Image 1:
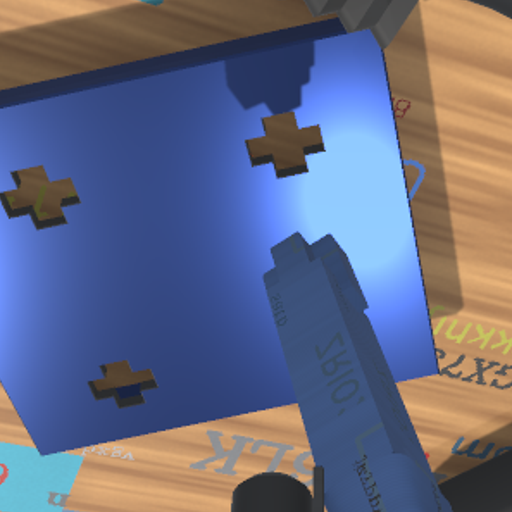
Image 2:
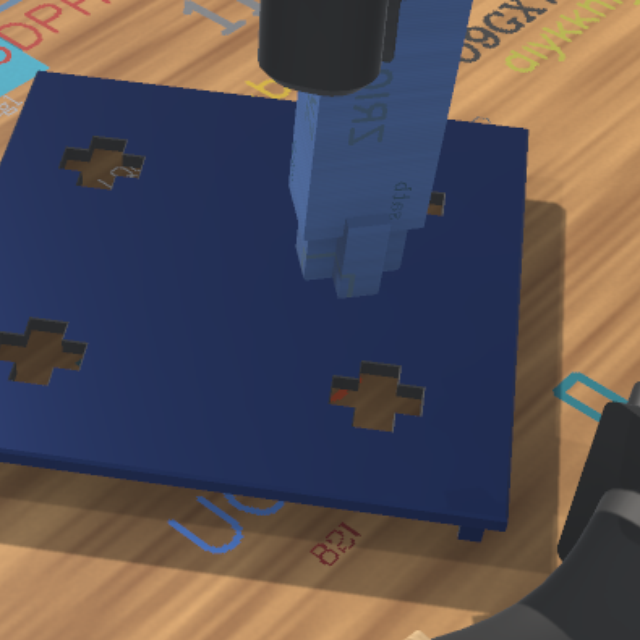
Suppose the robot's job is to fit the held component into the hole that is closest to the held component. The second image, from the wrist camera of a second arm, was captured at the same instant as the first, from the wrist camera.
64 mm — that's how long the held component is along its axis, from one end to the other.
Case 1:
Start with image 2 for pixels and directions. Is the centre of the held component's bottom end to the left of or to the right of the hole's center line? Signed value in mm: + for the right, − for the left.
-5.9
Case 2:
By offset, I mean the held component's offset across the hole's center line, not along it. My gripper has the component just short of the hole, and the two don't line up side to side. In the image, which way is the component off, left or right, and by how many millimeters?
Left, 5.9 mm
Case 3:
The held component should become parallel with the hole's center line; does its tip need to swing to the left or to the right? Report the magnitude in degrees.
1° right
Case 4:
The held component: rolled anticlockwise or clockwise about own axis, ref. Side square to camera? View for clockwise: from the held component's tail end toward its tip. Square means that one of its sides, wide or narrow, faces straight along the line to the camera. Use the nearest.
Anticlockwise
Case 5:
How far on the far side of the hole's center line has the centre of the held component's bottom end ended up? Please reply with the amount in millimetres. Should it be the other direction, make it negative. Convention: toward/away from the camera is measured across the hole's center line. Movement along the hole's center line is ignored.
0.0
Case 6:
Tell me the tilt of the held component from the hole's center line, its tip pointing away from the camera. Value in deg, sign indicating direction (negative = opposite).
+8
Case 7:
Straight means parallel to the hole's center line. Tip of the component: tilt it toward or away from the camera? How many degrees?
Toward, 8°
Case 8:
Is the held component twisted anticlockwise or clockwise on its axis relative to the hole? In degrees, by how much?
19° anticlockwise
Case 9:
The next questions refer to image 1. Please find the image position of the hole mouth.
(285, 145)
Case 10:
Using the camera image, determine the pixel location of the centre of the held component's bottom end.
(304, 263)
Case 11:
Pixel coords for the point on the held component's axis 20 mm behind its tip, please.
(338, 361)
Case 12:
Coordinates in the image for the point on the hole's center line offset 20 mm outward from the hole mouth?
(294, 225)
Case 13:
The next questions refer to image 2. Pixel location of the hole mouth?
(376, 395)
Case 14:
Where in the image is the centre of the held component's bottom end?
(347, 260)
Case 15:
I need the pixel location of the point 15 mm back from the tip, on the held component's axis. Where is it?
(361, 167)
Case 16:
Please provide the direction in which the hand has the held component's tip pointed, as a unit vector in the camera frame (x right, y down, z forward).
[-0.03, 0.49, 0.87]
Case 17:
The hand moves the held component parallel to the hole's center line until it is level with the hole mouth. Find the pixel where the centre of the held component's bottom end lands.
(331, 389)
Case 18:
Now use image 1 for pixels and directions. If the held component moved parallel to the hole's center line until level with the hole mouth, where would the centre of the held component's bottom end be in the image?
(293, 174)
